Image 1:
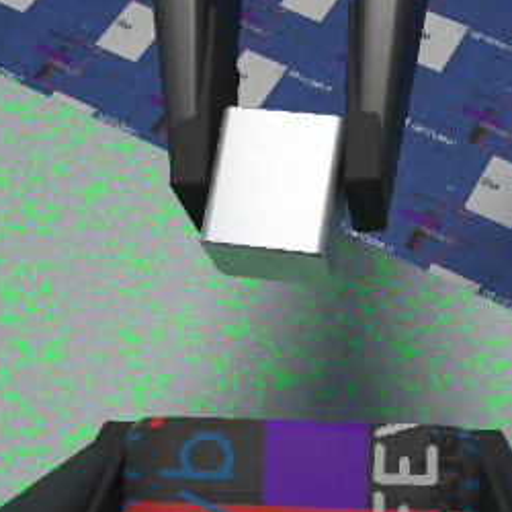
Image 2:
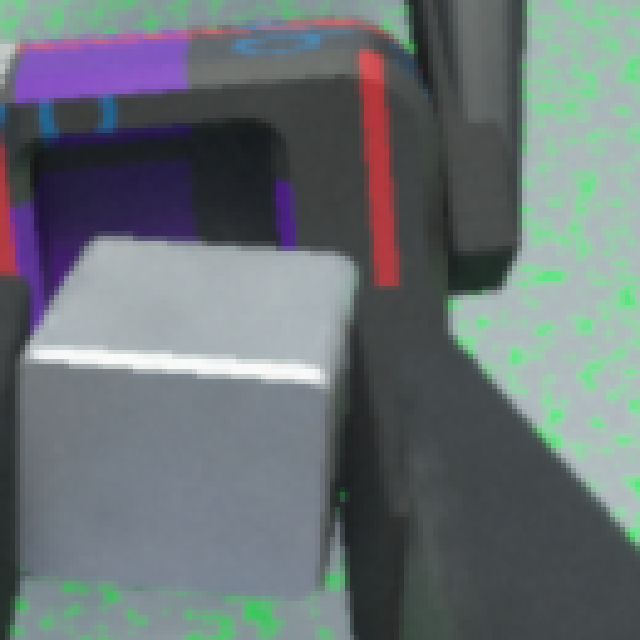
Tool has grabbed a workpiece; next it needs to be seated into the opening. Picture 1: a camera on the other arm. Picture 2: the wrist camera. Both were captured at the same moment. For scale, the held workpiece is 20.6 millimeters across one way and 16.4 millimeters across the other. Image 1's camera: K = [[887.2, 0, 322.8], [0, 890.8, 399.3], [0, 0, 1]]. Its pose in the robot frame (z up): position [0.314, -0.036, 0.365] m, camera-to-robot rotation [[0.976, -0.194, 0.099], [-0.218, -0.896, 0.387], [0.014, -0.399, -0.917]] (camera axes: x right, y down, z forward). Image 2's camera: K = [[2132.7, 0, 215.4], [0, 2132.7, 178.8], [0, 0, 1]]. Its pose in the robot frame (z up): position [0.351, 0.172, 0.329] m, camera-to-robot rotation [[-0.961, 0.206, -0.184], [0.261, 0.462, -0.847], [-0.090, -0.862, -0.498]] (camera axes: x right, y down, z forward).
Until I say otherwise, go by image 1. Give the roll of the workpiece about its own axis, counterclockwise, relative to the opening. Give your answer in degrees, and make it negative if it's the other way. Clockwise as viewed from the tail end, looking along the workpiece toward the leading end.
-7
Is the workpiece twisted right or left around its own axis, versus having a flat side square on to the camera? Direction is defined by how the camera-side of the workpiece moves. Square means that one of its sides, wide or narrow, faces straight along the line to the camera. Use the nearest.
left
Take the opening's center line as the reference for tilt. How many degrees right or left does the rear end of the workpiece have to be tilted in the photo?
7° left.
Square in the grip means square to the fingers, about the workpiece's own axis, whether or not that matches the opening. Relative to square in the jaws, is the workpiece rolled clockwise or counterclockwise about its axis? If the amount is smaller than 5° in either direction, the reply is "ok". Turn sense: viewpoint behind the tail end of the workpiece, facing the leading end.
ok
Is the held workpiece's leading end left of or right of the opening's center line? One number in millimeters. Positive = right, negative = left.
-5.3
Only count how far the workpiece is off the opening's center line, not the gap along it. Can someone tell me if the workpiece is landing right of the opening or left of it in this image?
It's landing left of it.
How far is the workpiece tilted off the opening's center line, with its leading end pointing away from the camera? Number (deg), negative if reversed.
1
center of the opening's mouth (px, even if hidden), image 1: (294, 432)
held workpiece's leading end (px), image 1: (268, 266)
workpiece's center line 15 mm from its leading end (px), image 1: (282, 181)
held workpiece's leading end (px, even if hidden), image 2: (217, 348)
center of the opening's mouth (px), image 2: (157, 236)
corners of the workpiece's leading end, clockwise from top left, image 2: (89, 241), (352, 259), (342, 453), (87, 433)
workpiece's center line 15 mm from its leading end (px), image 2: (189, 426)
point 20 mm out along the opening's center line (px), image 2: (149, 315)
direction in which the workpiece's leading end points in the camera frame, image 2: [0.13, -0.28, 0.95]
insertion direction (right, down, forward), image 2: [0.00, -0.28, 0.96]
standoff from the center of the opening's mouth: 27.5 mm
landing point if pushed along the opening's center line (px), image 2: (218, 235)
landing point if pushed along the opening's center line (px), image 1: (261, 431)
